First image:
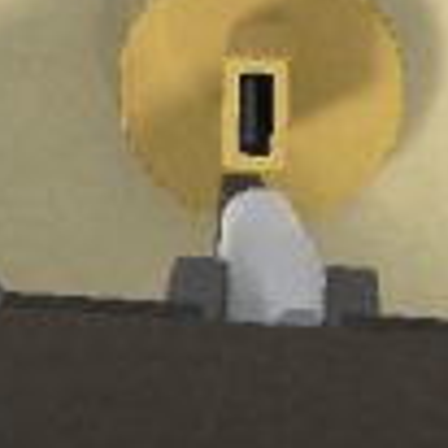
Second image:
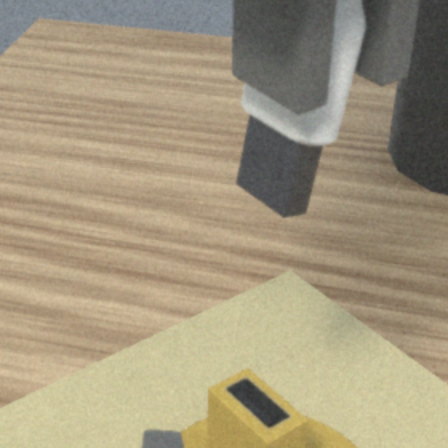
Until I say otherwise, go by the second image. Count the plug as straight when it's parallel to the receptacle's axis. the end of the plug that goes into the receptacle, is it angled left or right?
left

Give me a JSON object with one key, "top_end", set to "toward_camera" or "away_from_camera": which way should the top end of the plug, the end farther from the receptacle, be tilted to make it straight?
{"top_end": "toward_camera"}

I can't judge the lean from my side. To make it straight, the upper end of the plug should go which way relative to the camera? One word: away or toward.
toward

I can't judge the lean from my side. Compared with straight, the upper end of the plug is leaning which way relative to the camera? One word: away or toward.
away
